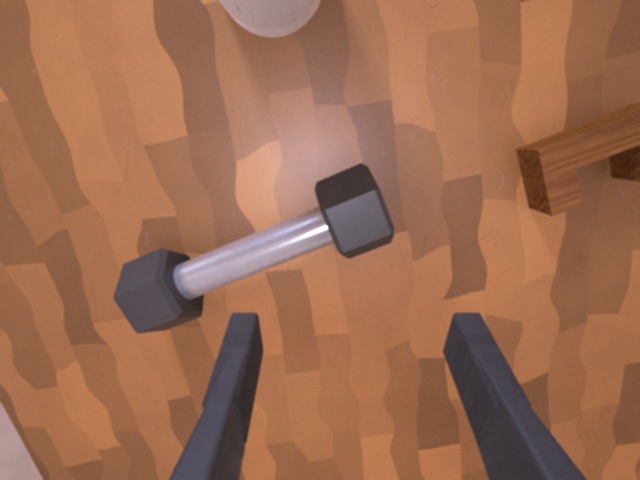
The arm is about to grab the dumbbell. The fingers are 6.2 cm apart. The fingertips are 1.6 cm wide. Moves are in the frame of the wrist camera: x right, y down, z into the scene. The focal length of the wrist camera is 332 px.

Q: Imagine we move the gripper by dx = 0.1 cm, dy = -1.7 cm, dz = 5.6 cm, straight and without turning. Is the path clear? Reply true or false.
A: true

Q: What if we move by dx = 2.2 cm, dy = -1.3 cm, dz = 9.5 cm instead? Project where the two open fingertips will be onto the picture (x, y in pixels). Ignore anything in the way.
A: (323, 269) and (423, 269)

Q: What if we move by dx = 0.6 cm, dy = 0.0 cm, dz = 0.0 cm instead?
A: (280, 332) and (465, 332)

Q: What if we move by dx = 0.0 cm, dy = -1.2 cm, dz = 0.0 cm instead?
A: (261, 295) and (447, 295)
